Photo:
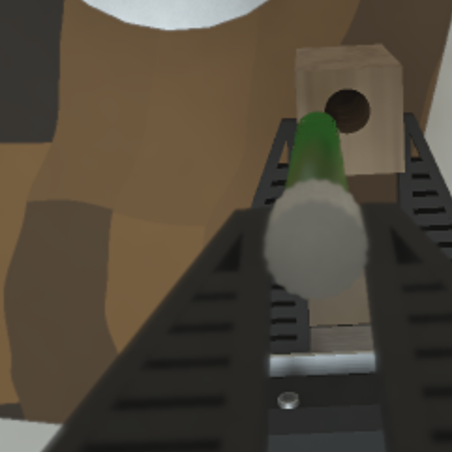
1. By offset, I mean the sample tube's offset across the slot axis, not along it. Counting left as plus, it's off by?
6.8 mm

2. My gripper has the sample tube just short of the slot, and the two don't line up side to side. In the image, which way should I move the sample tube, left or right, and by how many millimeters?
Right, 6.8 mm

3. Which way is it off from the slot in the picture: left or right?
Left

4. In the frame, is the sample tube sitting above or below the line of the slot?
Below

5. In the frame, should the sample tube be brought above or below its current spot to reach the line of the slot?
Above

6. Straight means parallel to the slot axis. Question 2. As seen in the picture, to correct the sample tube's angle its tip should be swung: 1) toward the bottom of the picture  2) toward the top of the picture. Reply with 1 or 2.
2
